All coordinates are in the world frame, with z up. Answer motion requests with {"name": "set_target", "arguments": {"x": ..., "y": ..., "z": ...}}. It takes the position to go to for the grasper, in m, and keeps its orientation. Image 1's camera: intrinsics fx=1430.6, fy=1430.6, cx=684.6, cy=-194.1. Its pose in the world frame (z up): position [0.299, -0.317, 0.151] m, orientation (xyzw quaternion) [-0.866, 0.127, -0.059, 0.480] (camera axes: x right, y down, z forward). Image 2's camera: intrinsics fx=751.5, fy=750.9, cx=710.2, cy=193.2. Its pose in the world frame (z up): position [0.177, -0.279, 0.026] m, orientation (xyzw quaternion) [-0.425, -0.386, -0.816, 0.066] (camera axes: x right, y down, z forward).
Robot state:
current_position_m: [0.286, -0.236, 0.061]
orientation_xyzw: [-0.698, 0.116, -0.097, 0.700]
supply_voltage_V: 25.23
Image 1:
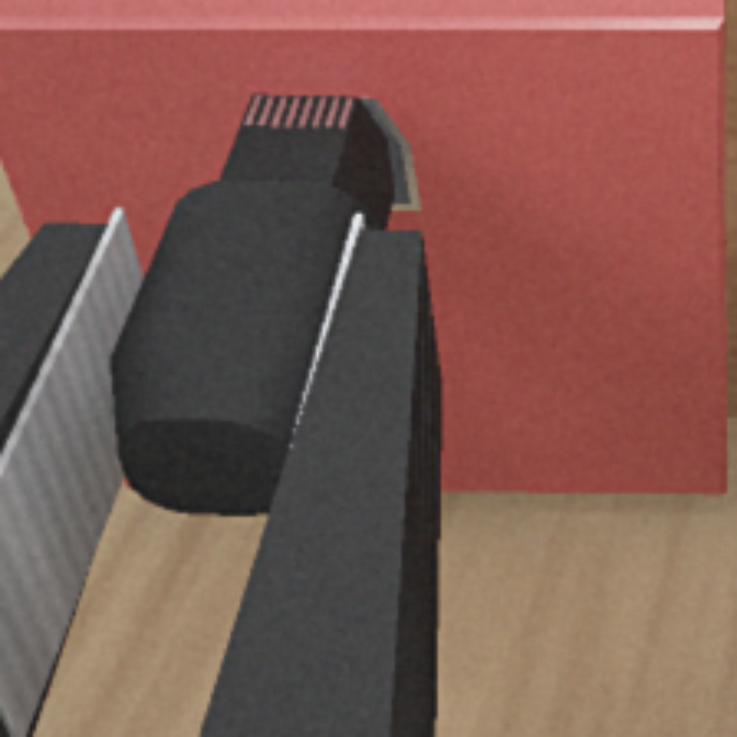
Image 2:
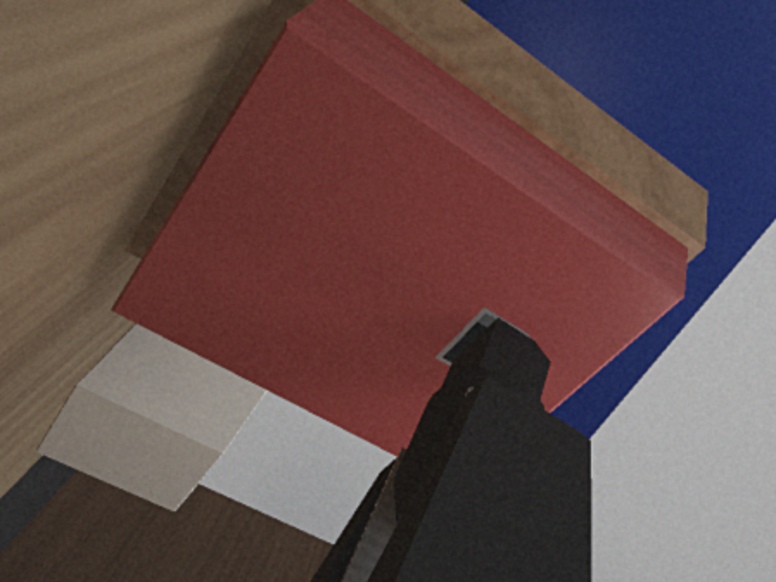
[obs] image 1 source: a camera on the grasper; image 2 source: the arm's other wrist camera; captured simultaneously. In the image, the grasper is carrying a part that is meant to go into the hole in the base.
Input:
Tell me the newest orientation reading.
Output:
[-0.698, 0.116, -0.097, 0.700]

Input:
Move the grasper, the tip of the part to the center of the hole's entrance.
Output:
{"name": "set_target", "arguments": {"x": 0.287, "y": -0.236, "z": 0.059}}

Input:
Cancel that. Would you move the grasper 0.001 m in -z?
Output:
{"name": "set_target", "arguments": {"x": 0.286, "y": -0.236, "z": 0.060}}
